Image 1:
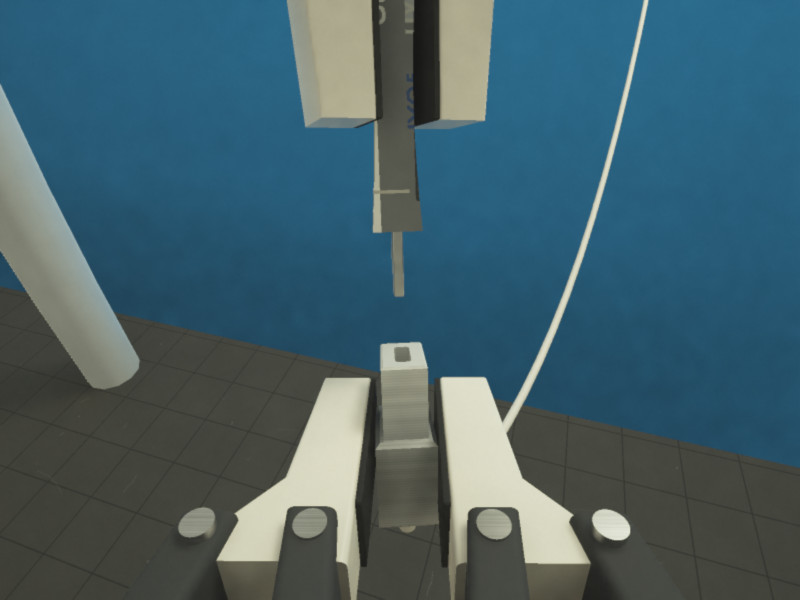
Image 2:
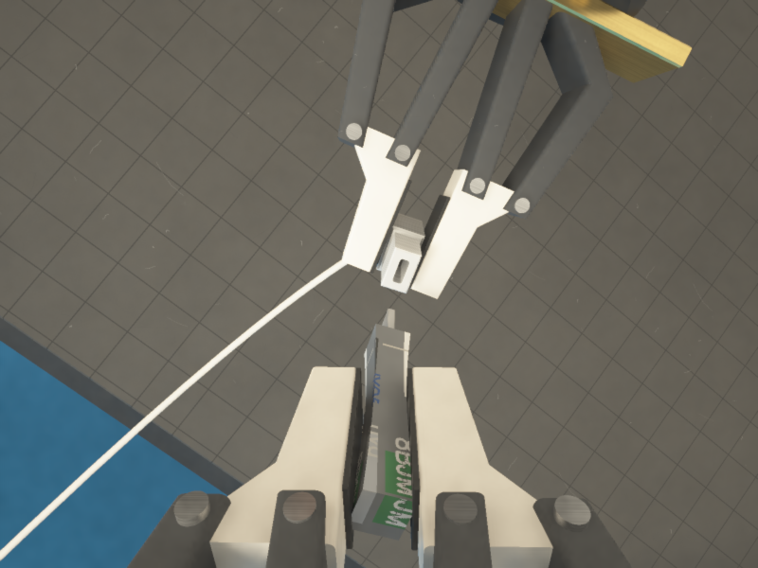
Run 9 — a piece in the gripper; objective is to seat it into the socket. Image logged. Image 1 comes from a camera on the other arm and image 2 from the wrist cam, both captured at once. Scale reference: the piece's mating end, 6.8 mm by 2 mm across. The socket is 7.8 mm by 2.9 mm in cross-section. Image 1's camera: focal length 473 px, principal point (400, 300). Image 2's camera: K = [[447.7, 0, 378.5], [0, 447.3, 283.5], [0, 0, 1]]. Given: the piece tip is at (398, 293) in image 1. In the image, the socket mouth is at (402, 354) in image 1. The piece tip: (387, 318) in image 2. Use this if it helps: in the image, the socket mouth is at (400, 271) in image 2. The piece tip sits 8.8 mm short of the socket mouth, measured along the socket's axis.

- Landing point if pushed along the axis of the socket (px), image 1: (399, 334)
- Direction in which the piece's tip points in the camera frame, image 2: [0.03, -0.45, 0.89]
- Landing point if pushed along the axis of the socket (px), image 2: (388, 303)

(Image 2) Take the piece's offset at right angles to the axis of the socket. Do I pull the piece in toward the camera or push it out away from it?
Pull it in toward the camera, 10.7 mm.

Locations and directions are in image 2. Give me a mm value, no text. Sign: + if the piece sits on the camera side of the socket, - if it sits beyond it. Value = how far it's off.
-10.7
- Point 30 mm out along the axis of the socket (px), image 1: (397, 186)

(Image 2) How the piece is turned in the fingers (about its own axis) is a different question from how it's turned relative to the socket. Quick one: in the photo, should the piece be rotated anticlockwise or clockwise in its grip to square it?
It should be rotated anticlockwise in its grip.
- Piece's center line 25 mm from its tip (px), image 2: (386, 373)
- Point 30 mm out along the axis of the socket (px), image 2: (403, 323)

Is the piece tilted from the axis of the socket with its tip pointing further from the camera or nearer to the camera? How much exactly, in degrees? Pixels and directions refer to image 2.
1° nearer

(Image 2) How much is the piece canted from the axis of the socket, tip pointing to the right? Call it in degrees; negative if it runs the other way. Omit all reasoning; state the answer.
1

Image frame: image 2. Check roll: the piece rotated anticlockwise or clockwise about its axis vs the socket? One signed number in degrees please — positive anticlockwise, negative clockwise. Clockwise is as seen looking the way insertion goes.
1

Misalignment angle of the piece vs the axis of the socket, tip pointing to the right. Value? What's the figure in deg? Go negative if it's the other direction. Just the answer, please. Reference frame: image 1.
0
